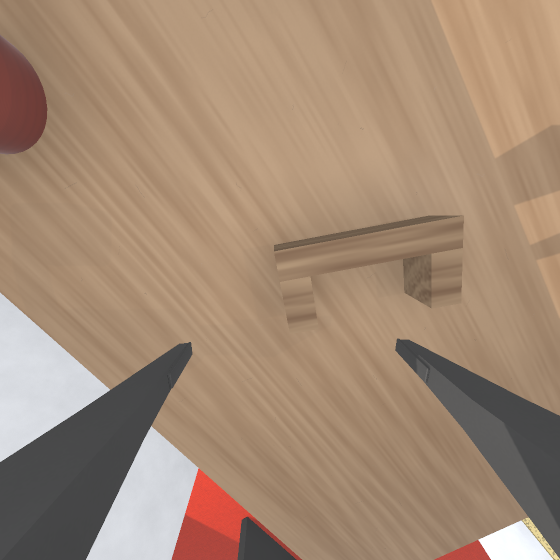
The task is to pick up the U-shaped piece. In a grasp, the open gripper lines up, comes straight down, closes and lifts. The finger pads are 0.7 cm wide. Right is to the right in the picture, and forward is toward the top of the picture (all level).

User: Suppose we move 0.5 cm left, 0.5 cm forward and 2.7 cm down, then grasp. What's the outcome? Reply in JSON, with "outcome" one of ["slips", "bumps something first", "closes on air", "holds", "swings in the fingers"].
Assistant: {"outcome": "holds"}

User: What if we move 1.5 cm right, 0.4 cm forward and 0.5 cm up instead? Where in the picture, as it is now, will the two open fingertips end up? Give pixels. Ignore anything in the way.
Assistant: [220, 345] and [434, 341]

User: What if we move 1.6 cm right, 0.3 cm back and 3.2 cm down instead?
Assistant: [235, 323] and [394, 320]

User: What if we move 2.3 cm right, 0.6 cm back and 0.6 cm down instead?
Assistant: [241, 351] and [430, 348]

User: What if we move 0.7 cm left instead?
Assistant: [177, 348] and [381, 344]

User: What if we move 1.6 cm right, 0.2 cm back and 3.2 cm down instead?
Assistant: [235, 321] and [393, 319]
